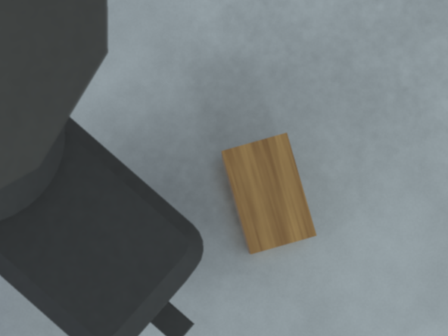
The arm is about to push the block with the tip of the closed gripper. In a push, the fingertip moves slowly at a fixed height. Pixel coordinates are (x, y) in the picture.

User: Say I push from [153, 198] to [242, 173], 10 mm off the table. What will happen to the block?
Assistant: It slides, and turns clockwise by about 35° (seen from above).
